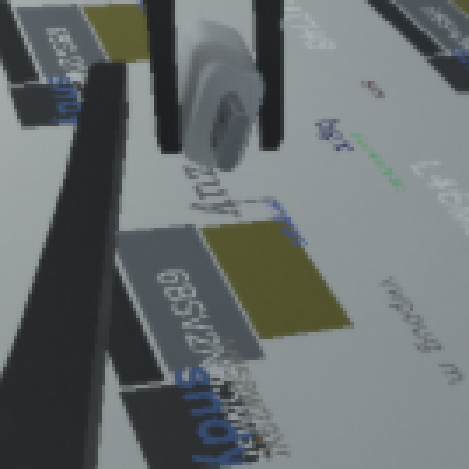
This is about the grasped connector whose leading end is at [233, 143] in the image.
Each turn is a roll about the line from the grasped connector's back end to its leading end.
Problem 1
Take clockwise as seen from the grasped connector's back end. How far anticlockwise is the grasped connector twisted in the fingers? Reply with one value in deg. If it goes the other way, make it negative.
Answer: 18

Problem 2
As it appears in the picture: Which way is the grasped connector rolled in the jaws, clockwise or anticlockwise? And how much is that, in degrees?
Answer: clockwise, 18 degrees

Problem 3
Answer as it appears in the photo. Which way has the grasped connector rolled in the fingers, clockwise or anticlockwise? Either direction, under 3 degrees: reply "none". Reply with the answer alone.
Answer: clockwise
